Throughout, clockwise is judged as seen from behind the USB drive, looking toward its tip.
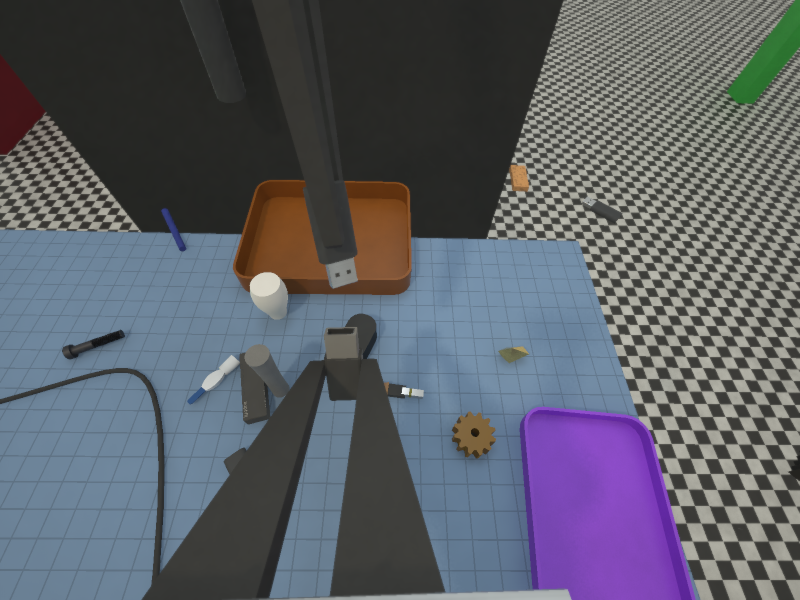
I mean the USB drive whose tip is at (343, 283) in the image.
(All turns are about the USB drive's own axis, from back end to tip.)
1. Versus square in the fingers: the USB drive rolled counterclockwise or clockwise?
Counterclockwise

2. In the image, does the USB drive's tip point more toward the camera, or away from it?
Away
